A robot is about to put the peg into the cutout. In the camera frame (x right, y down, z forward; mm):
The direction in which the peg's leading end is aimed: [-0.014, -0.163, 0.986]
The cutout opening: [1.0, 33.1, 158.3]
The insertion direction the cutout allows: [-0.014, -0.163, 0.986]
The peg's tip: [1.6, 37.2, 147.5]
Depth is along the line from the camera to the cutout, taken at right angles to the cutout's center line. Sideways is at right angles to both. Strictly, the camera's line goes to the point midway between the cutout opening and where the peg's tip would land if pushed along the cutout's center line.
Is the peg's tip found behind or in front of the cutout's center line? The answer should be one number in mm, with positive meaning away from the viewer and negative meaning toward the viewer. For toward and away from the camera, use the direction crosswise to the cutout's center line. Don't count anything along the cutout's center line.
2.3
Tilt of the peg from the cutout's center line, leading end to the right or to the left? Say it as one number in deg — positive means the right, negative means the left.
0.0
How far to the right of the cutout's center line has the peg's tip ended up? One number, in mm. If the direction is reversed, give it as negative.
0.4
